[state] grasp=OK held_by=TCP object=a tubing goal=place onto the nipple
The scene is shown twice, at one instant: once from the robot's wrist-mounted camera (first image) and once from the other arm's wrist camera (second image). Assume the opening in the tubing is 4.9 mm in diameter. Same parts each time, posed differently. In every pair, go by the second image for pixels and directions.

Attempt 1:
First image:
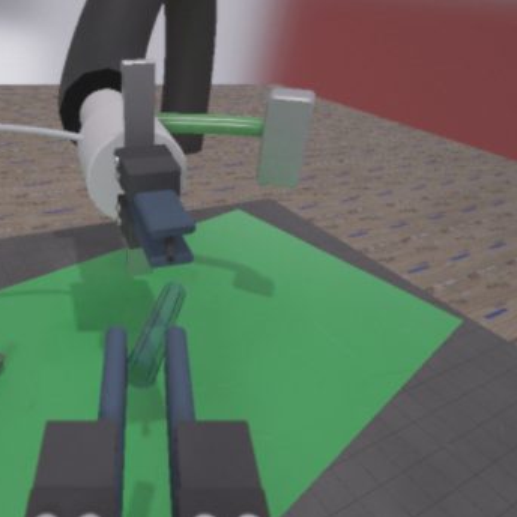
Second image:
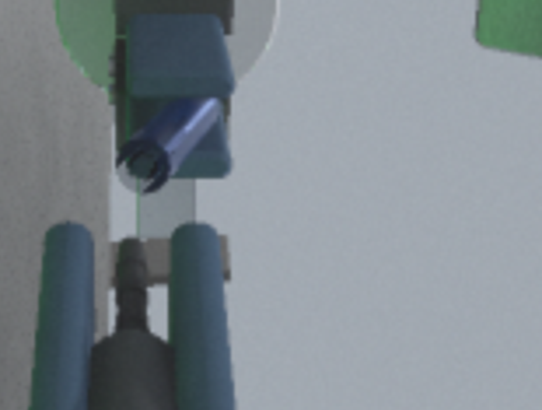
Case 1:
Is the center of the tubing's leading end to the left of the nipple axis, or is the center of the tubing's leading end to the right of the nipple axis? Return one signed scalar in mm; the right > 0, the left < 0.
+1.8

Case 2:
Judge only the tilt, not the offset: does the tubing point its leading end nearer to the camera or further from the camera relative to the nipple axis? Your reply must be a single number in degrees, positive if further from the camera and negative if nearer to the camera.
-14

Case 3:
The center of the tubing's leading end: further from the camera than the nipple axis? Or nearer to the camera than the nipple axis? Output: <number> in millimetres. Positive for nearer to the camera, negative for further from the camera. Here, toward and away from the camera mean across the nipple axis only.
0.0
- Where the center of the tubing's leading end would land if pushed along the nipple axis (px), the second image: (144, 247)

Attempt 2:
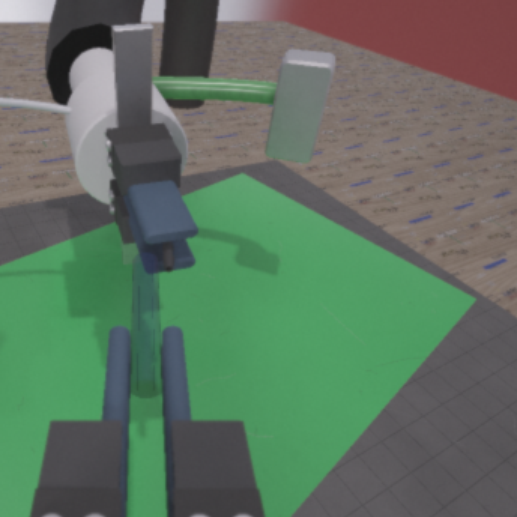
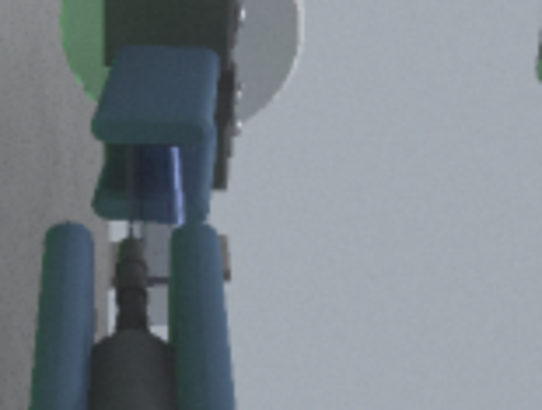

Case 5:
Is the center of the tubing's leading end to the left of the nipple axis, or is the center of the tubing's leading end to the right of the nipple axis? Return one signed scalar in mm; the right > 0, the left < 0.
+3.9

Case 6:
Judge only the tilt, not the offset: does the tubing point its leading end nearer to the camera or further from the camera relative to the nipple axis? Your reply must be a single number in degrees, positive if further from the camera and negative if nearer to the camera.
0

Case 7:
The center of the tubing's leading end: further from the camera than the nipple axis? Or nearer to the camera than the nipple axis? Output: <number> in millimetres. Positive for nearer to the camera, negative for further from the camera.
-9.0
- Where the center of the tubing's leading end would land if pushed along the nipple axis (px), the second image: (160, 301)

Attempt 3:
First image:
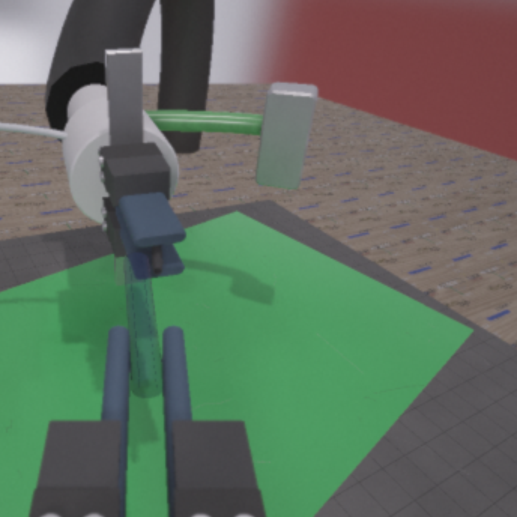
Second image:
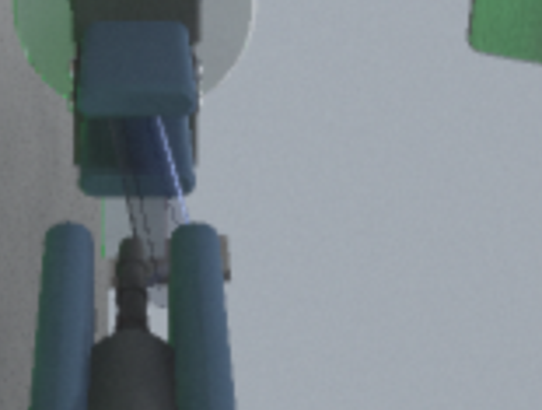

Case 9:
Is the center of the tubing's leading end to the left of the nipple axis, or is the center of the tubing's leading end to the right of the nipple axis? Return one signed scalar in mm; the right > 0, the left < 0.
+6.1

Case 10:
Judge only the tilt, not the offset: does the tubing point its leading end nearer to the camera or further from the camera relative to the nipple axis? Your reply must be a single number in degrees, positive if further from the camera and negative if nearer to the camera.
+5

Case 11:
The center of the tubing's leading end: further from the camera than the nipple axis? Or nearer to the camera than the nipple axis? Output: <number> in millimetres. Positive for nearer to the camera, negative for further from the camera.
-8.3
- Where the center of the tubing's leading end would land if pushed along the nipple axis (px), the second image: (176, 296)

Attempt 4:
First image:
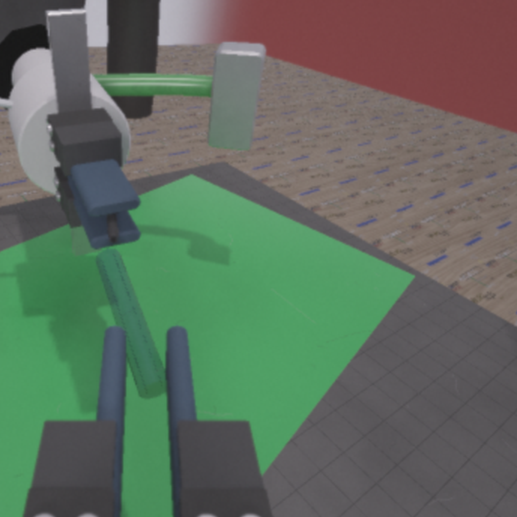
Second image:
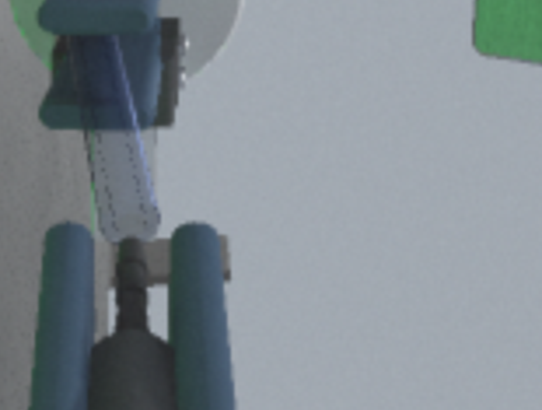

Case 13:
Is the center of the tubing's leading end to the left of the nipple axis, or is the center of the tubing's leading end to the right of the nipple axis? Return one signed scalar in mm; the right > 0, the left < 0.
-0.1

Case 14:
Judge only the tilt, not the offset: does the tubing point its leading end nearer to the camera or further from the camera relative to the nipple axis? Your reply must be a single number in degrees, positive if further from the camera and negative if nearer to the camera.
+12

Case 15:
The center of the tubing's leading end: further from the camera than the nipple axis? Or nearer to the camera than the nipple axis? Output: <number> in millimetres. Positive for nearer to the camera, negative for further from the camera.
-2.6
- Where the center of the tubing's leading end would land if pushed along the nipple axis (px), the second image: (130, 263)

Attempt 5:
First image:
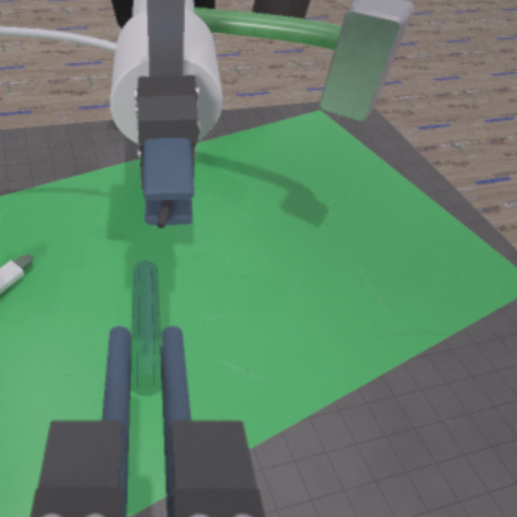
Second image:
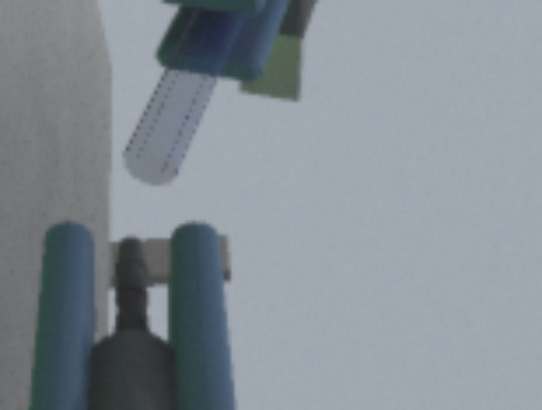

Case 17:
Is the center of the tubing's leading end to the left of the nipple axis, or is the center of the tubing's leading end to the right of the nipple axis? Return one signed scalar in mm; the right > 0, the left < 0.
+3.1

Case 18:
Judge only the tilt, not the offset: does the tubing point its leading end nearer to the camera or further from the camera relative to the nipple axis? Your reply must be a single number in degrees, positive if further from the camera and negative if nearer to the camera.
+14

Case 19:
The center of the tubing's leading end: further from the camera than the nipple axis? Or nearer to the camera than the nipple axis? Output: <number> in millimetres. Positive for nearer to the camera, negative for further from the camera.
-0.3
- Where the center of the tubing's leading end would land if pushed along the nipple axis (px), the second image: (153, 248)
